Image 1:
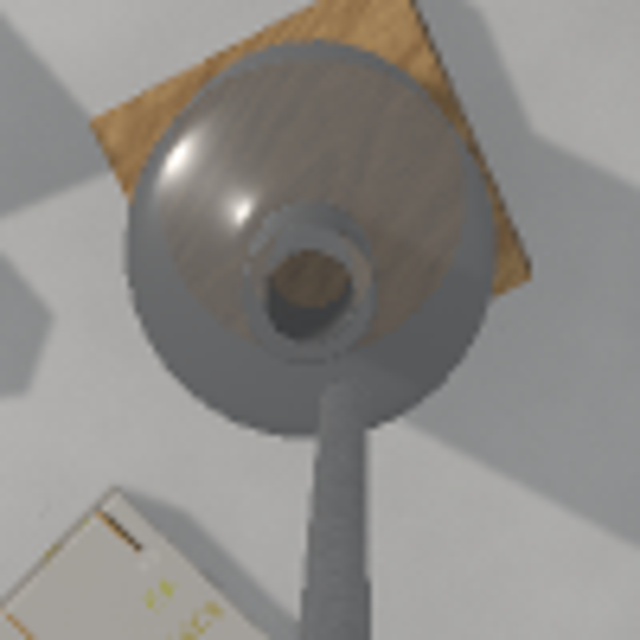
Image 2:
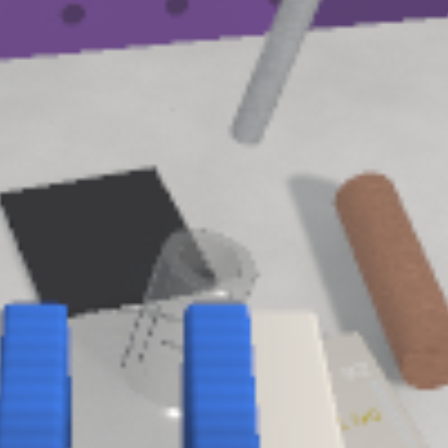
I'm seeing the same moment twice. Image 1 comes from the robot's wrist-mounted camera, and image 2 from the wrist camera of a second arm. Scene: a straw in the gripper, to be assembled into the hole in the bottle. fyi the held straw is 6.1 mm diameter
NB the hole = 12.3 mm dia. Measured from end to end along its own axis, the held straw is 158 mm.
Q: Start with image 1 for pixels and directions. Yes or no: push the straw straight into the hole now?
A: No. Shift the straw 4 mm left and 10 mm up in the image. Then slide it straight in.
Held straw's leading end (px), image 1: [344, 404]
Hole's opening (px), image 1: [309, 297]
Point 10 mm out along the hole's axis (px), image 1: [309, 309]
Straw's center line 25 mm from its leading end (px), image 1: [342, 451]
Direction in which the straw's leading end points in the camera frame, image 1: [0.02, -0.38, 0.92]
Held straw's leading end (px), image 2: [245, 135]
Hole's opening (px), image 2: [210, 259]
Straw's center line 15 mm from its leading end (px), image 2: [272, 69]
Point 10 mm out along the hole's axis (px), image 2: [226, 218]
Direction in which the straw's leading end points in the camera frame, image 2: [-0.28, 0.73, 0.62]
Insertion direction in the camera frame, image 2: [-0.25, 0.74, 0.63]
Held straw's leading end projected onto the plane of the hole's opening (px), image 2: [211, 223]
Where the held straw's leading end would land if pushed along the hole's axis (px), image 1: [342, 372]
